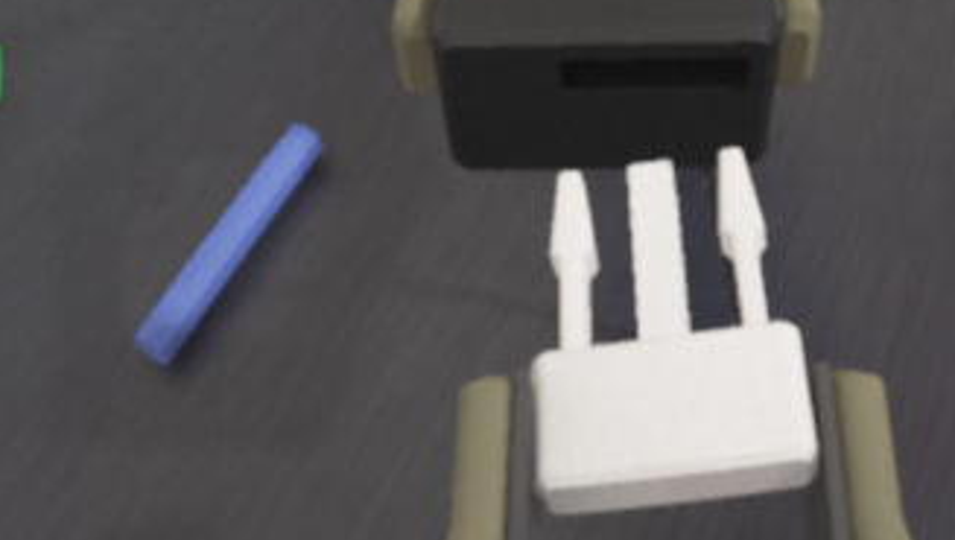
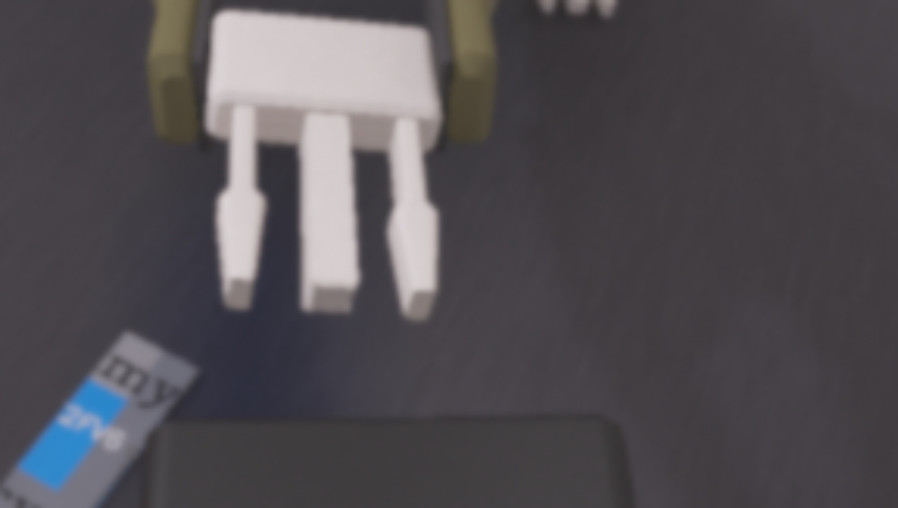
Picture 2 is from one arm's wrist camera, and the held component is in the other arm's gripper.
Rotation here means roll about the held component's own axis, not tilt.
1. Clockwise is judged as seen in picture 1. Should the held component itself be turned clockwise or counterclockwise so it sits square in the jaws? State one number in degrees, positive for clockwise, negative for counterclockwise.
9
